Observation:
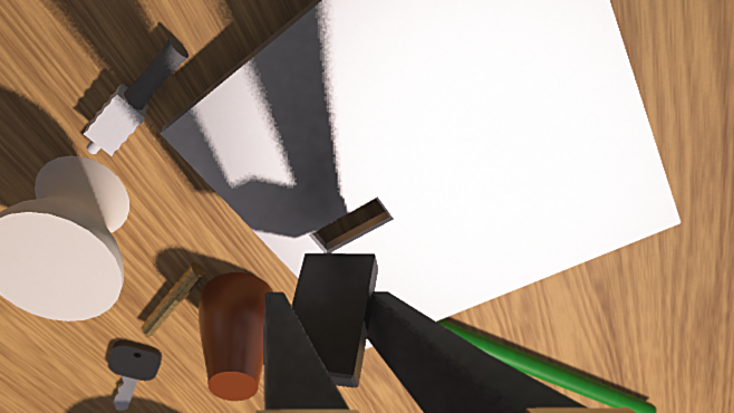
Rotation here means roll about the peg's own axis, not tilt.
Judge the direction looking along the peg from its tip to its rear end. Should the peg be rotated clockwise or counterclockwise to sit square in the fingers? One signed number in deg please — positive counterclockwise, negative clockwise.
24
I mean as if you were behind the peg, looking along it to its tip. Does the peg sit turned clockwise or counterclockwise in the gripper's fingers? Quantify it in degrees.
Counterclockwise, 24 degrees
